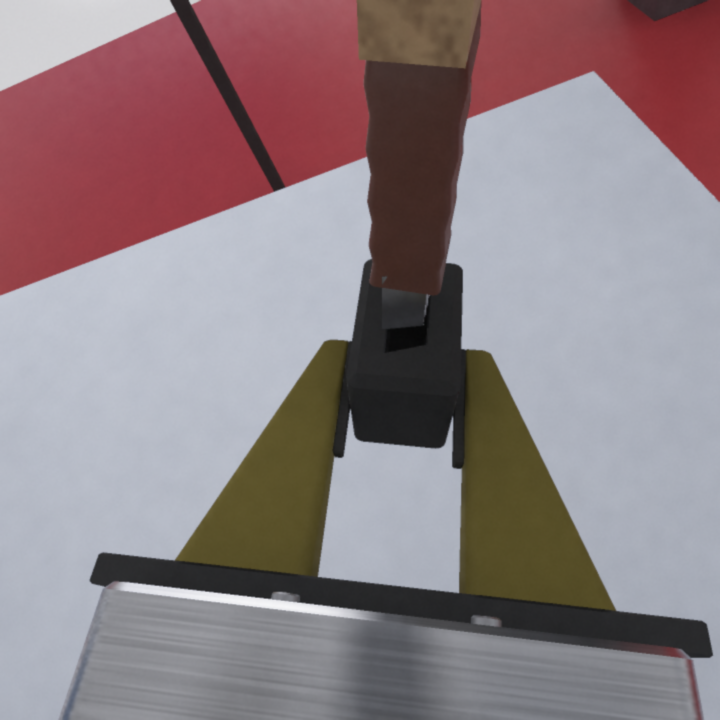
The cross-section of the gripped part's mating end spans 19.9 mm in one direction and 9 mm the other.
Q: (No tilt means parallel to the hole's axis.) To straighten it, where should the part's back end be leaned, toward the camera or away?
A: It should be leaned toward the camera.
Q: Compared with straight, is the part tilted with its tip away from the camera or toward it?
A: It's tilted with its tip toward the camera.
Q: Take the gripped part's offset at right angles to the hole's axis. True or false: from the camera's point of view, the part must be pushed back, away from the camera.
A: False
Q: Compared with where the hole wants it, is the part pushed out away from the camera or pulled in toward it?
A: Pushed out
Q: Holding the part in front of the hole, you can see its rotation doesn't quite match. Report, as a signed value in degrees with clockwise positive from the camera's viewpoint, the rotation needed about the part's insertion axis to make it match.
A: -6 degrees
